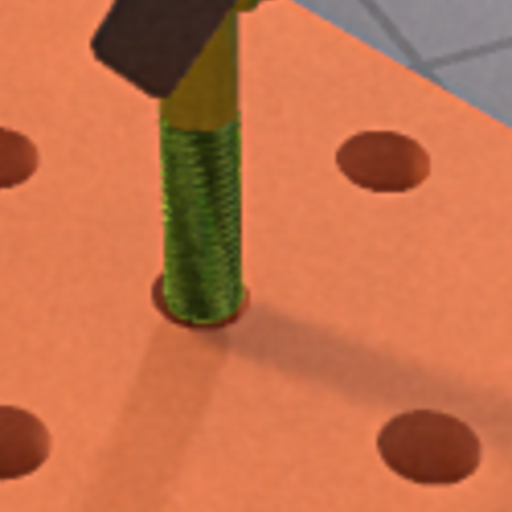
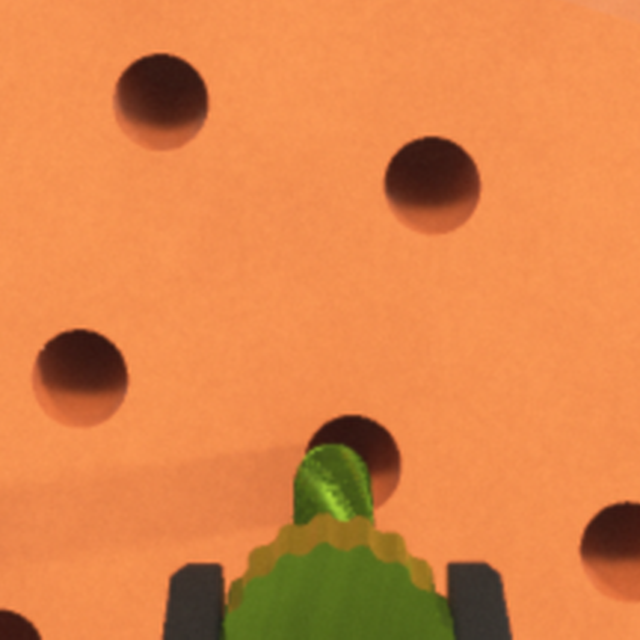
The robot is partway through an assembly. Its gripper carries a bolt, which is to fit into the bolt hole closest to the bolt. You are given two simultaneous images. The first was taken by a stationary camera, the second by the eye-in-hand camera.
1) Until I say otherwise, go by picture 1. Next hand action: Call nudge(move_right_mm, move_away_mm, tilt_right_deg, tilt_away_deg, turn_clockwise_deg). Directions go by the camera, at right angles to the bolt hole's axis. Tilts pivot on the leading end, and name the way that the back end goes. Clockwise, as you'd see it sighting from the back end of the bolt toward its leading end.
nudge(-0.3, 1.8, 6, -2, 0)
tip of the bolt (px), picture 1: (203, 299)
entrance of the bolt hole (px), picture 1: (200, 295)
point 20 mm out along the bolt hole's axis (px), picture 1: (221, 96)
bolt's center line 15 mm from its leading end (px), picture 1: (200, 145)
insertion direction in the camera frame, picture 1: [0.02, 0.71, 0.70]
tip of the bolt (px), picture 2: (332, 483)
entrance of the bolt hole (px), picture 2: (352, 464)
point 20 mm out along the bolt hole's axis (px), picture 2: (358, 583)
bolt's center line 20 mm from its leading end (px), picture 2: (334, 573)
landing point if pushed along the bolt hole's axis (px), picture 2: (332, 476)
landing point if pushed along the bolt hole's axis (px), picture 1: (202, 312)
